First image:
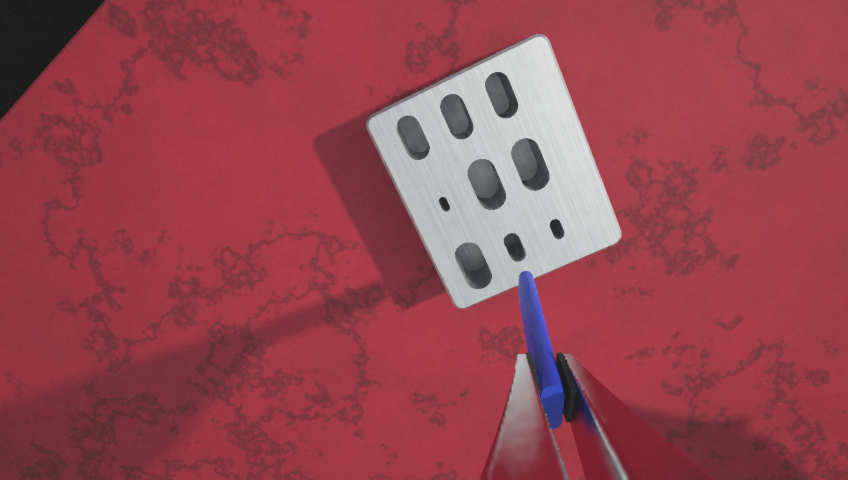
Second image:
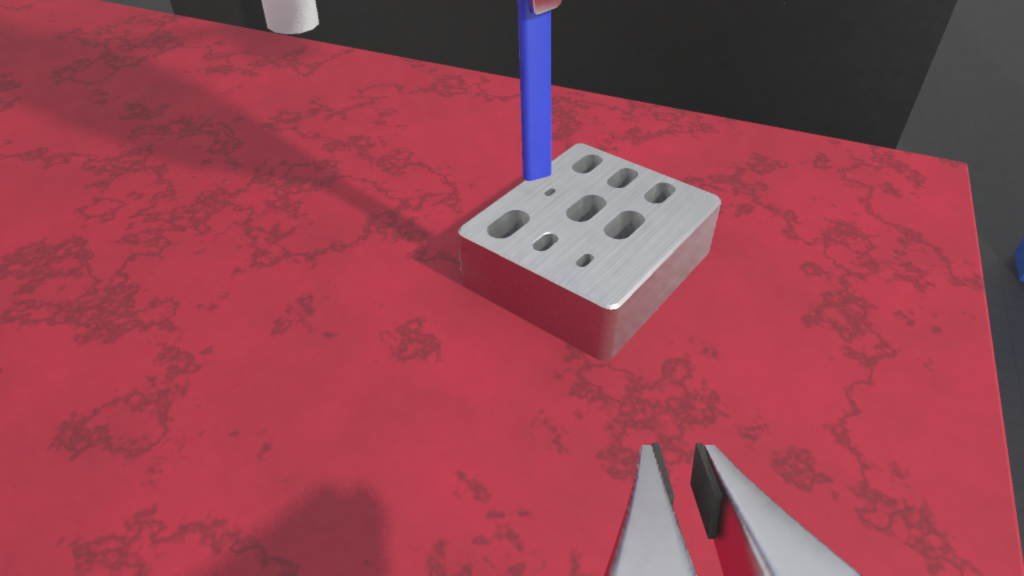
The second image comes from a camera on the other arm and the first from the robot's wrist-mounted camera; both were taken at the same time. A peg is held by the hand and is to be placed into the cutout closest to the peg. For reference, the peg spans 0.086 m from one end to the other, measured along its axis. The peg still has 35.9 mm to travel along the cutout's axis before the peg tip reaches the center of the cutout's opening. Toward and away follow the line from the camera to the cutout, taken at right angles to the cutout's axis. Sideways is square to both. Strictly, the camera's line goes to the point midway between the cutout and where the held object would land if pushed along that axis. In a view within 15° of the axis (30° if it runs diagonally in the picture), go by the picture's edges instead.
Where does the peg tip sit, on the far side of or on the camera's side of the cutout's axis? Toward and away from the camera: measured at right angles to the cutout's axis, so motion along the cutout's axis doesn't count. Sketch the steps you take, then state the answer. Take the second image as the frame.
The second image: tip at (537, 175), cutout at (545, 241)
The first image: tip at (525, 285), cutout at (514, 247)
Let g be the gap along the axis, d the offset away from the second image's camera, and s the offset to the right in the second image
s ≈ -4.9 mm
In the second image it looks 27.4 mm out along the axis: 0.79 g + 0.62 d + 0.01 s = 27.4
In the first image it looks 15.7 mm out along the axis: 0.34 g - 0.81 d - 0.47 s = 15.7
Solving: g = 35.9 mm, d = -1.5 mm
Answer: camera's side

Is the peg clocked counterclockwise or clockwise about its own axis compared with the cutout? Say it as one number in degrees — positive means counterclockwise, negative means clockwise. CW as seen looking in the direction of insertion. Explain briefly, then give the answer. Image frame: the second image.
Across its tip, its midline runs from (523, 179) to (550, 172)
Matched to the cutout, that would run from (528, 181) to (546, 169)
So it's rolled about 25° clockwise
Answer: -25

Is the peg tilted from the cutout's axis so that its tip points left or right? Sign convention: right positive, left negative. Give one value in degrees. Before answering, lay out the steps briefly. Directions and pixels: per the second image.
Tip at (537, 175)
50 mm back along its center line: (535, 57)
If it were straight, that would be at (541, 62)
The difference has a component of 6.6 px left
At about 2.65 px/mm, that's 6.6 / 2.65 = 2.5 mm
Its back end leans asin(2.5 / 50) = 3° that way, so its tip points right
Answer: +3

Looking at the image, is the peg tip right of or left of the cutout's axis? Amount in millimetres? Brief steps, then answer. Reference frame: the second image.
Tip at (537, 175), cutout at (545, 241)
Gap along the axis ≈ 35.9 mm
Pushed straight in, it lands at (534, 242)
Its miss has a component of 10.9 px left
Scale that way ≈ 2.2 px/mm
Offset = 10.9 / 2.2 = 5.0 mm
Answer: 5.0 mm left
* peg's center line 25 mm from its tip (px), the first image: (530, 310)
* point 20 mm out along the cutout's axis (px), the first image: (522, 261)
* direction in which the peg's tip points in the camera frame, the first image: [0.11, -0.28, 0.95]
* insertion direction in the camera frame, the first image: [0.00, -0.29, 0.96]
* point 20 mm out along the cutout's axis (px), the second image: (547, 205)
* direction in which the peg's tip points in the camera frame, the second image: [0.04, 0.81, 0.59]
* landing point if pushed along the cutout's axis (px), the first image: (511, 257)

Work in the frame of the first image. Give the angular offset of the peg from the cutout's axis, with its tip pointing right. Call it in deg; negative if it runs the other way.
+5

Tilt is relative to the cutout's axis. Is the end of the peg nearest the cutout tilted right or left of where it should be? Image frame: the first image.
right
